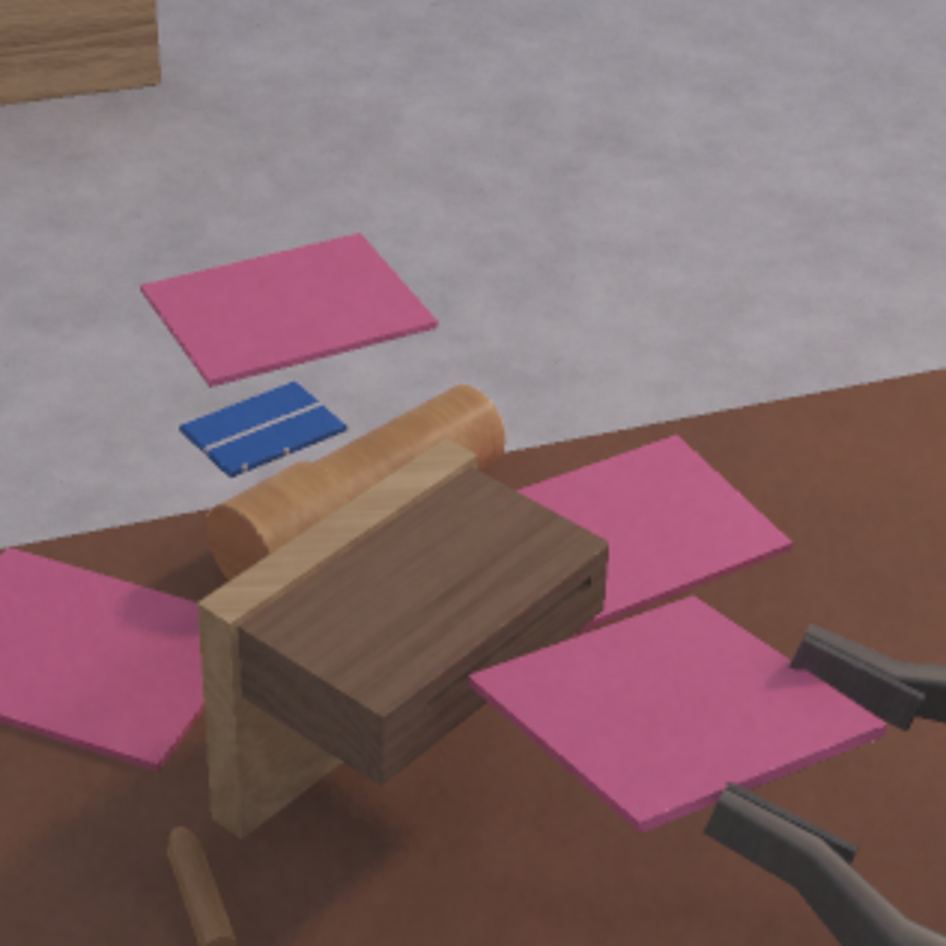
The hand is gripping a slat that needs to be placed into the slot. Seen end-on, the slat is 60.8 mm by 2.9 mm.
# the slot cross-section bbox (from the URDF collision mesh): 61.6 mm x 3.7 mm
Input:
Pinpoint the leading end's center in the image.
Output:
[583, 639]
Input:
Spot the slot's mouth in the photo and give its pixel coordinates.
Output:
[511, 642]
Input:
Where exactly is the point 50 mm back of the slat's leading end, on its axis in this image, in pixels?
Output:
[690, 720]
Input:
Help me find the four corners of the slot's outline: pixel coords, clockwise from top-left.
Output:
[426, 702], [591, 575], [590, 586], [425, 714]
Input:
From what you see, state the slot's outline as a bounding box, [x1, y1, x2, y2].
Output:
[425, 575, 591, 714]
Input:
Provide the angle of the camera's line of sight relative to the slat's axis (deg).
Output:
35.9°
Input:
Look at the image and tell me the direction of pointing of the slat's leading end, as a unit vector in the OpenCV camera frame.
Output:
[-0.47, -0.30, 0.83]
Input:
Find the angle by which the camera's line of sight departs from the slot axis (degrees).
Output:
62.5°
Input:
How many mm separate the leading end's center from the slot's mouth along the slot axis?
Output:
16.5 mm
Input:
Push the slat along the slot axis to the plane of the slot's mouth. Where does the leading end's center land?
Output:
[530, 609]
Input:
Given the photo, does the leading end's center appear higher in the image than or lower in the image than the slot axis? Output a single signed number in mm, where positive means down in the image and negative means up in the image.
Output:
-9.2
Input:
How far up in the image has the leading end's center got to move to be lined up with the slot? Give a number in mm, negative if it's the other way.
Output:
-9.2
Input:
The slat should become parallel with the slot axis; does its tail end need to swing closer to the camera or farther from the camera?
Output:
farther
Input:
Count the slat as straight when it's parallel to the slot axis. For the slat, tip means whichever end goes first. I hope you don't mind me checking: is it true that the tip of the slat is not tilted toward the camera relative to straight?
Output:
Yes
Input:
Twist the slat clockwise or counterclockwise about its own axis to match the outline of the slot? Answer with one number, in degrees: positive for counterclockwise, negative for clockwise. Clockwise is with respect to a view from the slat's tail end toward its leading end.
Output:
1.6
